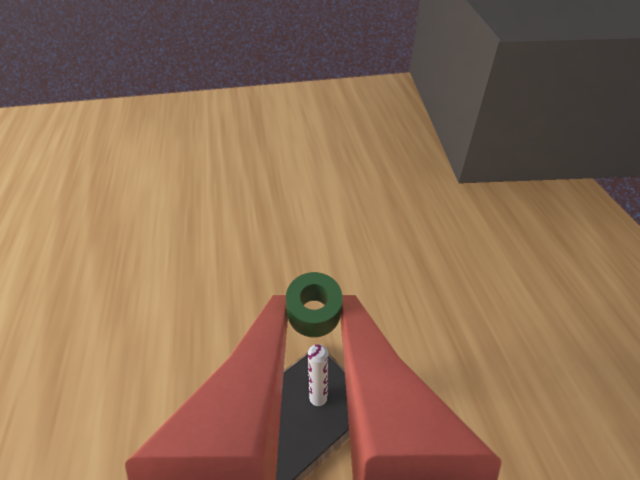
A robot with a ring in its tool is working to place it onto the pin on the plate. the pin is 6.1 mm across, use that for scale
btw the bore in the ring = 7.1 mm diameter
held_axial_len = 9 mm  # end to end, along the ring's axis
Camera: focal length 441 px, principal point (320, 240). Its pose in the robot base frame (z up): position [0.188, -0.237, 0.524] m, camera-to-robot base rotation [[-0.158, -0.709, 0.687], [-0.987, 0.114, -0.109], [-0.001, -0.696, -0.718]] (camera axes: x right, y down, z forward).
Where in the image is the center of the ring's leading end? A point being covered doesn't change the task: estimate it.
(314, 312)

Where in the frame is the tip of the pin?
(318, 351)

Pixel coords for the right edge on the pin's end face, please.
(324, 351)

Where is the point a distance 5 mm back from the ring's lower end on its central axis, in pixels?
(314, 304)

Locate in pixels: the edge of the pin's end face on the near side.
(318, 357)

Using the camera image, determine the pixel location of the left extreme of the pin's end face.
(311, 351)

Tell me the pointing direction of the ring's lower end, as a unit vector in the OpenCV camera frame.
[-0.01, 0.57, 0.82]

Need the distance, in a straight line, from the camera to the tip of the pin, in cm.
13.6 cm

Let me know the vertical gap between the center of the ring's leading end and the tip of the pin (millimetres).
20.0

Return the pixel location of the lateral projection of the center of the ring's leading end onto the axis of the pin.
(317, 312)

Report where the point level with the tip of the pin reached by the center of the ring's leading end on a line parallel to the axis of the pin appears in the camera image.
(314, 351)

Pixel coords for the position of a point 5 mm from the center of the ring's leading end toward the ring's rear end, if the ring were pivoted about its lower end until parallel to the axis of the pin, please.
(313, 301)

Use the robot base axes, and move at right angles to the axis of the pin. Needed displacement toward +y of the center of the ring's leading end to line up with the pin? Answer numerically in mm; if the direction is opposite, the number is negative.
-1.0

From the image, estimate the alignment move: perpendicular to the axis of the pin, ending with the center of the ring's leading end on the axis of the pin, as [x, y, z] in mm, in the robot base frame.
[-0.1, -1.0, 0.0]

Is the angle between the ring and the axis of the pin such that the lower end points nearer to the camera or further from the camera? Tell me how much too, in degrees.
9.3° further

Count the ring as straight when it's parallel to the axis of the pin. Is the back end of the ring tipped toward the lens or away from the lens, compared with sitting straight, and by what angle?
Toward the lens, 9.3°

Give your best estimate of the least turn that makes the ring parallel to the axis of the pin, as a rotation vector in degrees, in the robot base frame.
[1, 9, 0]

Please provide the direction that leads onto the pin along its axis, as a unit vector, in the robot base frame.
[0.00, 0.00, -1.00]
